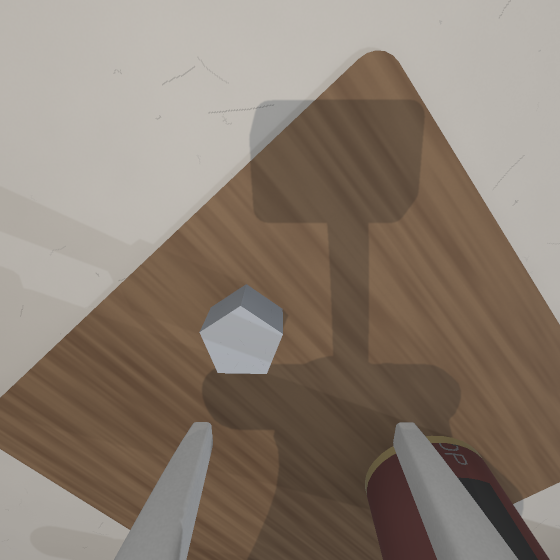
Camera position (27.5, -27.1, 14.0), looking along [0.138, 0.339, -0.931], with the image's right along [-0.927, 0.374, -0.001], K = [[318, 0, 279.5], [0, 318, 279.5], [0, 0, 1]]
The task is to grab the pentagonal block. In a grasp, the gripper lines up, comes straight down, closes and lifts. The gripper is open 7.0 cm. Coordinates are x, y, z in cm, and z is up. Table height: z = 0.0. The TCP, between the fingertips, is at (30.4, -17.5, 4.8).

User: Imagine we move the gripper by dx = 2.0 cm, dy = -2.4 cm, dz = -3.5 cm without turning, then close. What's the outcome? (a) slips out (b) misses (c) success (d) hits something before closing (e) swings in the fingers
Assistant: c

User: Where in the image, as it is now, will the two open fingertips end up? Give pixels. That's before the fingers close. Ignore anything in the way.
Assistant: (166, 349) and (315, 349)

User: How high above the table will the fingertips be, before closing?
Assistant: 1.3 cm
